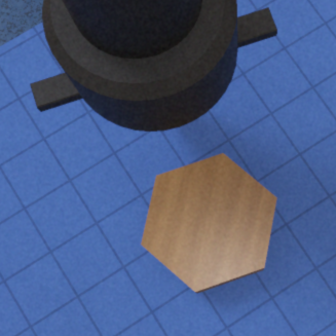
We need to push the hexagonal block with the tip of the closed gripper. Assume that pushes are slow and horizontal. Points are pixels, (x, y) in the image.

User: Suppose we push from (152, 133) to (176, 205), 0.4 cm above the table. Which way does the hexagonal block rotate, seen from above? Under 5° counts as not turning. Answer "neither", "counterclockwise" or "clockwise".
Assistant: counterclockwise
